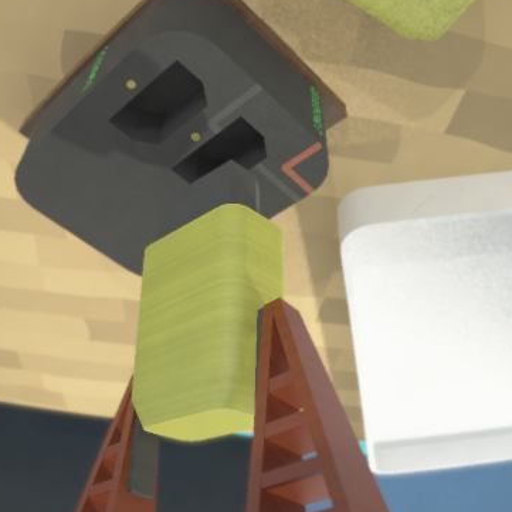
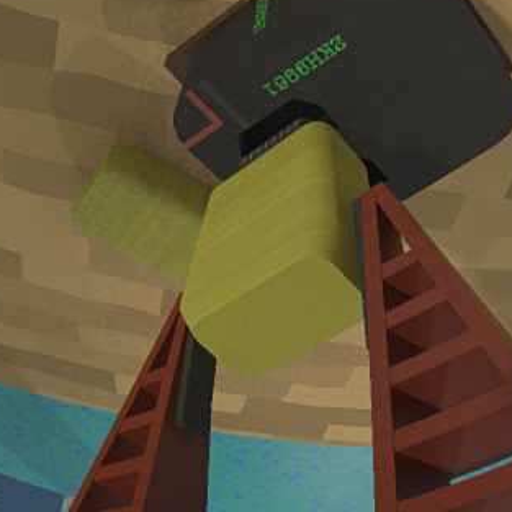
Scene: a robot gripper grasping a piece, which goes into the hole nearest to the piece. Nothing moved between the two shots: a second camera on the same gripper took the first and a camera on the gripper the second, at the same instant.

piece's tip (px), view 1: [214, 193]
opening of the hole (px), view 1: [223, 159]
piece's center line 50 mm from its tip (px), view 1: [205, 402]
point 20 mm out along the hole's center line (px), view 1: [217, 216]
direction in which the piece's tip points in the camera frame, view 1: [0.00, -0.88, 0.48]
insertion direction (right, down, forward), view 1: [0.02, -0.76, 0.65]
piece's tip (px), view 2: [289, 159]
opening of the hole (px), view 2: [282, 135]
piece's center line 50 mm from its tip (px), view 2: [280, 301]
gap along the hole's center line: 1.10 cm
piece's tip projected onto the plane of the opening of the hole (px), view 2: [289, 130]
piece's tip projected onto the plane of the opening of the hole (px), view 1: [217, 164]
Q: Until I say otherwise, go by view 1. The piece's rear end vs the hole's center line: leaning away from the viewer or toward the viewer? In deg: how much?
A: away, 11 degrees
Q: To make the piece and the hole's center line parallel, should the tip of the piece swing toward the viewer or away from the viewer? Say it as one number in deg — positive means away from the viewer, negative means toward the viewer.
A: 11
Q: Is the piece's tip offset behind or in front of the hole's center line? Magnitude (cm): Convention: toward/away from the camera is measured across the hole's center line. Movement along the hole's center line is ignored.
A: behind, 0.17 cm
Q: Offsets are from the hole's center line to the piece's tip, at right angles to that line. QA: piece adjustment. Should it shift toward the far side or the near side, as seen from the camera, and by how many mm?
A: Near side, 1.7 mm
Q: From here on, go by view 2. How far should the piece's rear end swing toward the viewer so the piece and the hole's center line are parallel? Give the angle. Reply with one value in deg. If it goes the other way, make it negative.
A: -12
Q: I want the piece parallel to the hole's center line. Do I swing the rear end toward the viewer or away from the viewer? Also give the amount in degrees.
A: away, 12 degrees
